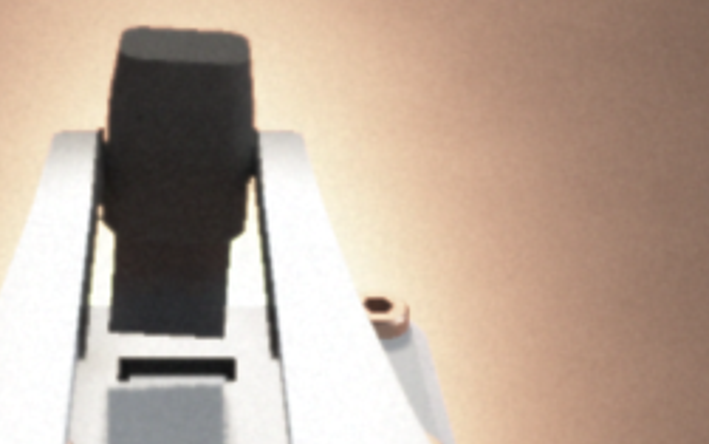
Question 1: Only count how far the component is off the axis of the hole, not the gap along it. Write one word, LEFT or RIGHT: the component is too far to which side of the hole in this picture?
LEFT
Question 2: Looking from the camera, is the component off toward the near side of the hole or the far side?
Far side
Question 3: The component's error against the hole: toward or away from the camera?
Away
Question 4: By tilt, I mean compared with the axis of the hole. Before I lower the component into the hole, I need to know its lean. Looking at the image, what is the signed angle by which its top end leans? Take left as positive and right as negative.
-3.6°
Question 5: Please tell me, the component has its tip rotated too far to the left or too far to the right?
Too far to the left.
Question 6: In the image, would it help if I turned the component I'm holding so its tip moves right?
Yes
